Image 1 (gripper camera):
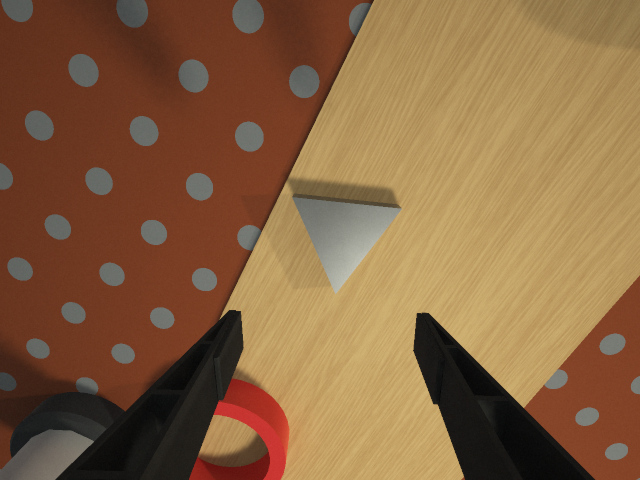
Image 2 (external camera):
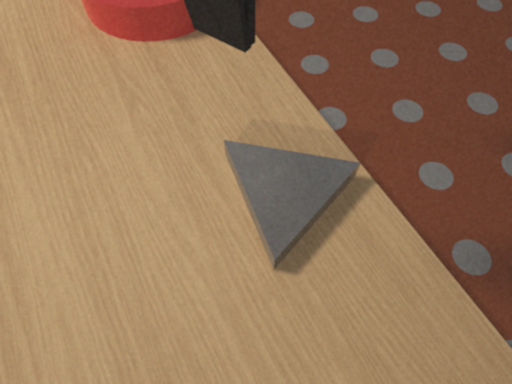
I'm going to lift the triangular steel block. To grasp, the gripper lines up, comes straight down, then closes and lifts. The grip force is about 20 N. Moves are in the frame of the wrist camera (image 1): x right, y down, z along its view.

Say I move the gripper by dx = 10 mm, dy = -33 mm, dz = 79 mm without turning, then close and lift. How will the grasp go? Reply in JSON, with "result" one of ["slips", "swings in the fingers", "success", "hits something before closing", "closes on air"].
{"result": "closes on air"}

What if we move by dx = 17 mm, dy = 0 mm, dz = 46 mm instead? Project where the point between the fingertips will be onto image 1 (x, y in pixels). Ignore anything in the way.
(360, 306)

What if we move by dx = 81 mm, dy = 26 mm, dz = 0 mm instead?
(553, 401)

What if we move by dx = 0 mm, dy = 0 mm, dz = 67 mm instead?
(325, 299)
